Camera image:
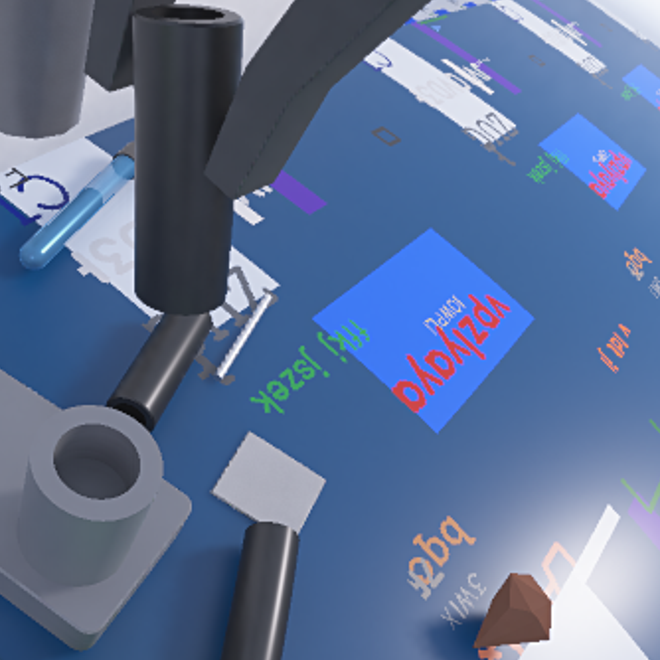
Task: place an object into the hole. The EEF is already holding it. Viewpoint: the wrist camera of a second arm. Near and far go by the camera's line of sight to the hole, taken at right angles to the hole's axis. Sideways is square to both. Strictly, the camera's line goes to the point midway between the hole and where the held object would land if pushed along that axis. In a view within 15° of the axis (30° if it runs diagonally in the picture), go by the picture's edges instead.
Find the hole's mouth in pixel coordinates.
[97, 460]

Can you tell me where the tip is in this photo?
[180, 290]

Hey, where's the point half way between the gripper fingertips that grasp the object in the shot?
[177, 122]

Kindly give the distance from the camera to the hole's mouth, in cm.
23.0 cm

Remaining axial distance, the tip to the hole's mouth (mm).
66 mm

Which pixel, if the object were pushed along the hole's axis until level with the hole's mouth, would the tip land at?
[126, 443]

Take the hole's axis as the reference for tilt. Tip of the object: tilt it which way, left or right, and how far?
13° to the left

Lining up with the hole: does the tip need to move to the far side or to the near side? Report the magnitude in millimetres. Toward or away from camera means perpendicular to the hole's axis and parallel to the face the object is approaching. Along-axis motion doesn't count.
Near side, 9 mm

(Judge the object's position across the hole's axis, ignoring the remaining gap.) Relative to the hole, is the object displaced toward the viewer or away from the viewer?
Away from the viewer

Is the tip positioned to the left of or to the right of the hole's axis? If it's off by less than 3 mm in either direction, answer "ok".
Right

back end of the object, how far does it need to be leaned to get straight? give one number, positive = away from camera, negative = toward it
-12°

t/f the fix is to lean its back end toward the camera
true
